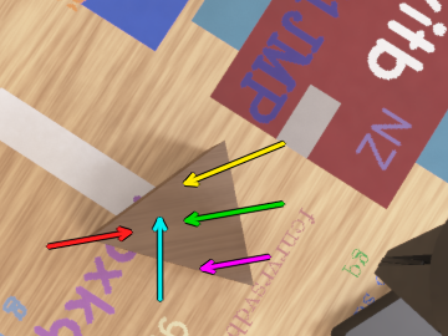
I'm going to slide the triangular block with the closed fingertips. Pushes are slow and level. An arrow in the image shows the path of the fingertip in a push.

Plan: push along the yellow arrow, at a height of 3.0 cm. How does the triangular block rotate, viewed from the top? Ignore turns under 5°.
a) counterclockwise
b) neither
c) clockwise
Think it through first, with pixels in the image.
The push goes from (283, 143) to (185, 183).
In the image, it goes mostly left.
The center of mass is at (181, 222).
The push's line passes above the center of mass.
Pushing left, above the center of mass, turns it counterclockwise.
Answer: a
